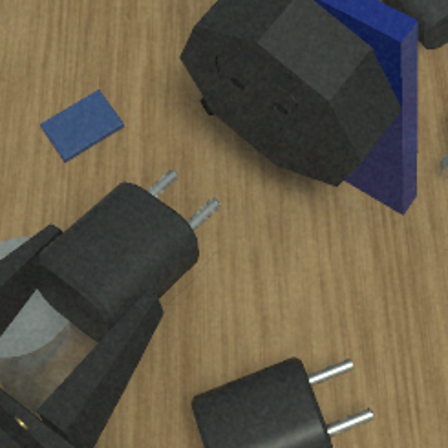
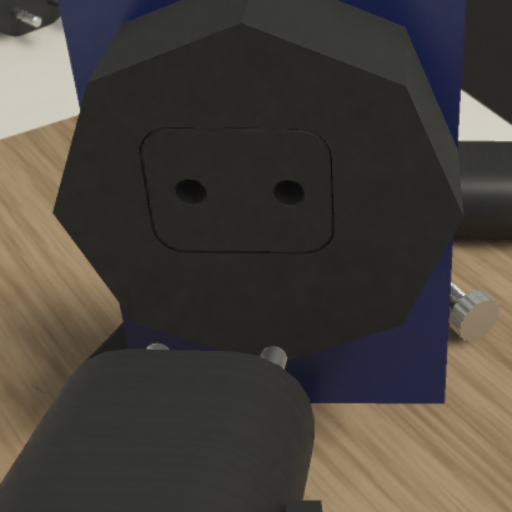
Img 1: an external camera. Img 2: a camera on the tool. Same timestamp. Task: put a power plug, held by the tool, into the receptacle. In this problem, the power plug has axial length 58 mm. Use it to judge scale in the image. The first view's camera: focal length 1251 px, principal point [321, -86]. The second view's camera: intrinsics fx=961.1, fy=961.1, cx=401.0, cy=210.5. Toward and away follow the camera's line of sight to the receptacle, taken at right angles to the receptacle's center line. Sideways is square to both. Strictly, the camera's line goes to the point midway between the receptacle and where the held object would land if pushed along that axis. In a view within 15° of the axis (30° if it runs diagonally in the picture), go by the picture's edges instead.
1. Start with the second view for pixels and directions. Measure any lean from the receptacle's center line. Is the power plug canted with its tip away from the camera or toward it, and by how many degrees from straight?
Tip away from the camera, 10°
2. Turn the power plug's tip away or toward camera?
toward
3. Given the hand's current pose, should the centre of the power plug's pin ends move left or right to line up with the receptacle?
left
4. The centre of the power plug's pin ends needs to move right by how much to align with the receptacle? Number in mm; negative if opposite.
-2.7
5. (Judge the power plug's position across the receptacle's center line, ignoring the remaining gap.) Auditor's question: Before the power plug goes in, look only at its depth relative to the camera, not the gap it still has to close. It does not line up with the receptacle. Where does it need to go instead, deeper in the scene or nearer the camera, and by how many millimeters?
Nearer the camera, 5.5 mm
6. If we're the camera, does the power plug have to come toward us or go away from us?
toward us
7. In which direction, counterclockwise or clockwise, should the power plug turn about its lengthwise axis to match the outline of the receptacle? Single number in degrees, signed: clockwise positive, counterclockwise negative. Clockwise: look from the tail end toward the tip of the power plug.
1
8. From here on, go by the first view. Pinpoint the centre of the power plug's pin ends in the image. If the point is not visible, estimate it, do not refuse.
[195, 188]
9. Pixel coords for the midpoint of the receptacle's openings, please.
[258, 96]
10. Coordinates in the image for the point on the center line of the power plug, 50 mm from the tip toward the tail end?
[89, 285]
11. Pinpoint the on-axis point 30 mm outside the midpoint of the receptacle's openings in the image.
[206, 158]
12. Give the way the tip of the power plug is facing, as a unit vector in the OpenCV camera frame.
[0.60, -0.48, 0.64]
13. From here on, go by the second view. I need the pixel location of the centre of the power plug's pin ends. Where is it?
[216, 354]
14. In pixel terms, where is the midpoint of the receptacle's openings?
[239, 193]
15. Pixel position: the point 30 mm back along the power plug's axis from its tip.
[168, 472]
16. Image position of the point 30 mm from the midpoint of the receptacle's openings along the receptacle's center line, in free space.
[214, 292]
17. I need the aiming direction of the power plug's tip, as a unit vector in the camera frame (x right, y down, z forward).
[0.04, -0.40, 0.92]
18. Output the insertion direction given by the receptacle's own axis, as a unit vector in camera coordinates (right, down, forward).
[0.00, -0.57, 0.82]
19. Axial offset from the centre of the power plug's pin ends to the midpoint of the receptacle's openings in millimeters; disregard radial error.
38.6 mm
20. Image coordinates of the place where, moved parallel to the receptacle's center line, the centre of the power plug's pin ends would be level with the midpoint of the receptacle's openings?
[247, 218]
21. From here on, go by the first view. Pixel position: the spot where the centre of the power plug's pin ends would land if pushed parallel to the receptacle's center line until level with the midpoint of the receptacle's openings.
[262, 107]
